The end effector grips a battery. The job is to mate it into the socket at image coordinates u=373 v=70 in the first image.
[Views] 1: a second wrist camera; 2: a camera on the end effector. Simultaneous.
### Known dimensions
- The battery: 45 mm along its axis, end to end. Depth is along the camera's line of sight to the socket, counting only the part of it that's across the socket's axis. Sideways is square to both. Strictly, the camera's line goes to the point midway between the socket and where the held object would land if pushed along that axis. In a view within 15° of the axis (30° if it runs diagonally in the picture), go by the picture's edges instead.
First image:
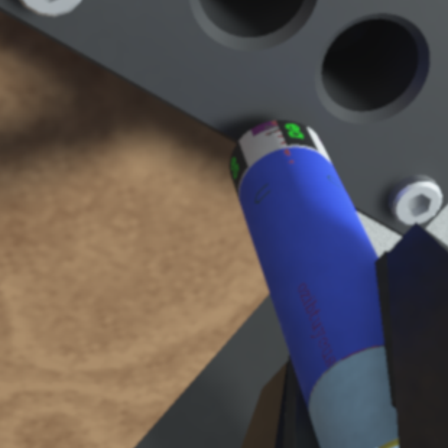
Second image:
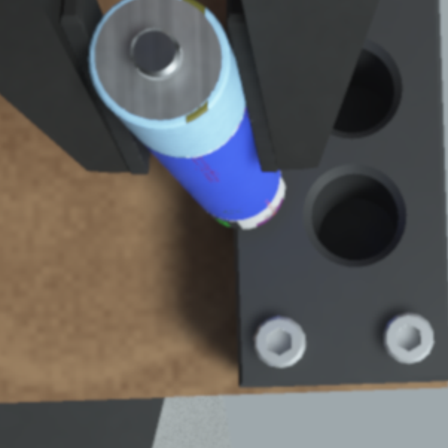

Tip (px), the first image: [276, 160]
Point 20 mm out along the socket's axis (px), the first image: [439, 170]
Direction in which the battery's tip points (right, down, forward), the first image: [-0.26, -0.59, 0.76]
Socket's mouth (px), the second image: [355, 215]
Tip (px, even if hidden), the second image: [242, 186]
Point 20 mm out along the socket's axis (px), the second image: [351, 179]
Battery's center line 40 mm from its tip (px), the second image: [170, 75]
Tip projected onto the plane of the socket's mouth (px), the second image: [244, 190]
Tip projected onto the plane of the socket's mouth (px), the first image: [271, 150]
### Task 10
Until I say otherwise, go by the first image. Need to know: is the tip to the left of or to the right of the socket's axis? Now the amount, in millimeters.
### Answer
Left, 13.8 mm
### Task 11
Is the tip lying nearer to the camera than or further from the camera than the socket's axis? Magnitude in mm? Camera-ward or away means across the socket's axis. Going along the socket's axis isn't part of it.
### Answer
Further, 2.8 mm
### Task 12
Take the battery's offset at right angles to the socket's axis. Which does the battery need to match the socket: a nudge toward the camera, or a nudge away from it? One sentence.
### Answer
It needs a nudge toward the camera.
